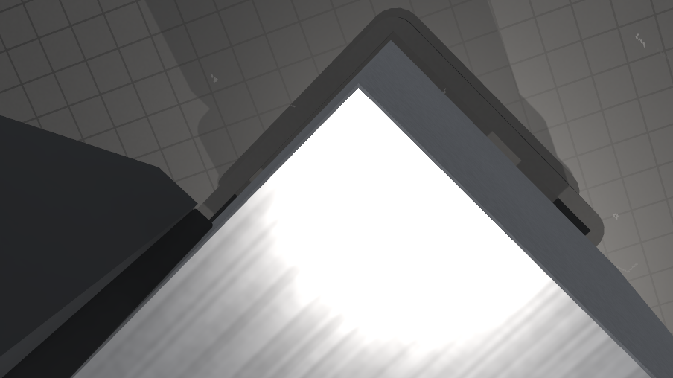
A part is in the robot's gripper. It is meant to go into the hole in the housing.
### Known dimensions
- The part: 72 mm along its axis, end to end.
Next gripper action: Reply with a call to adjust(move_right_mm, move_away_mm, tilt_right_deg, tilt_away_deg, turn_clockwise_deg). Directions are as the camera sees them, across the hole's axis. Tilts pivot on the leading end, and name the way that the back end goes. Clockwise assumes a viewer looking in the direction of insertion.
adjust(-0.1, -0.2, 0, 0, 0)
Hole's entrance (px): (393, 229)
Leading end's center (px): (391, 265)
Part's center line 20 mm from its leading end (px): (387, 315)
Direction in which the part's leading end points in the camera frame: [0.04, -0.21, 0.98]
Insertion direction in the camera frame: [0.04, -0.21, 0.98]
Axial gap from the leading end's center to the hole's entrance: 20.1 mm
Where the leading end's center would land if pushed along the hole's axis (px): (393, 230)
